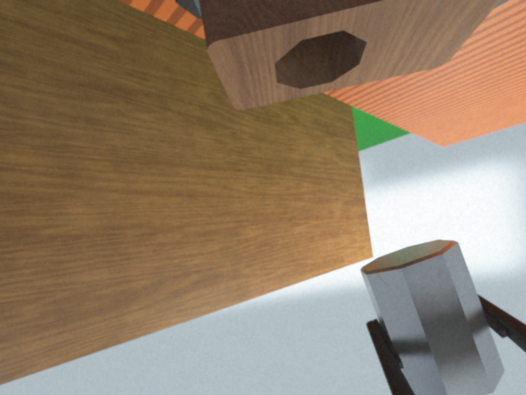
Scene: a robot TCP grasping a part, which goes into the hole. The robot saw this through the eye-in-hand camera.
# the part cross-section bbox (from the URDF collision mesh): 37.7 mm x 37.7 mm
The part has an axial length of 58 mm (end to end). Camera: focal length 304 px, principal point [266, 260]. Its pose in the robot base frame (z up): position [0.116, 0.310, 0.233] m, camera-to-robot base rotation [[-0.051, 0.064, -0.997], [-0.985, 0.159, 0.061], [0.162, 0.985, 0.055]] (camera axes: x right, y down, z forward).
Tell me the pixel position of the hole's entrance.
[318, 64]

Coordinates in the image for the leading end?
[404, 254]

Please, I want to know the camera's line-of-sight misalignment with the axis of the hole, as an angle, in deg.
63°

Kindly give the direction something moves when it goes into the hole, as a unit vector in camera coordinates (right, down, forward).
[-0.16, -0.99, -0.06]

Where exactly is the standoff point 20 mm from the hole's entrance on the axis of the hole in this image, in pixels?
[325, 110]

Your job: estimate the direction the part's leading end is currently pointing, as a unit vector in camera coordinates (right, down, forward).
[-0.37, -0.93, -0.05]

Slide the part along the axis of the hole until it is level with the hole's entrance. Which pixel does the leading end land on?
[375, 46]

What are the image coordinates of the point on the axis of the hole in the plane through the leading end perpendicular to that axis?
[348, 262]

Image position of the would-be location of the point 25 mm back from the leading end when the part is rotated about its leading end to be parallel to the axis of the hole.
[412, 311]

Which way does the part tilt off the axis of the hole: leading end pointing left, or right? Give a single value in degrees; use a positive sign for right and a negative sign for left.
-11

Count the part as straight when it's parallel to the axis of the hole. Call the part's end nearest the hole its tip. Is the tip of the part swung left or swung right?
It's swung left.

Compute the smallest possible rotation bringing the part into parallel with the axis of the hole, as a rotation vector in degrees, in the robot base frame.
[-12, 0, 0]

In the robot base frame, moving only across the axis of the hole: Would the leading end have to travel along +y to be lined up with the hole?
yes

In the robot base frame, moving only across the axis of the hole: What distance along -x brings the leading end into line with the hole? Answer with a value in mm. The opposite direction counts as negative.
4.8

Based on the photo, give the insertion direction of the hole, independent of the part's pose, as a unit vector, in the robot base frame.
[0.00, 0.00, -1.00]

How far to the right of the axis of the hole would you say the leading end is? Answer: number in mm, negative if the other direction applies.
23.5

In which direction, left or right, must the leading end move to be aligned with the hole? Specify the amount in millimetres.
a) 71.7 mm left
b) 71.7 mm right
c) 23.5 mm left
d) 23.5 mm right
c
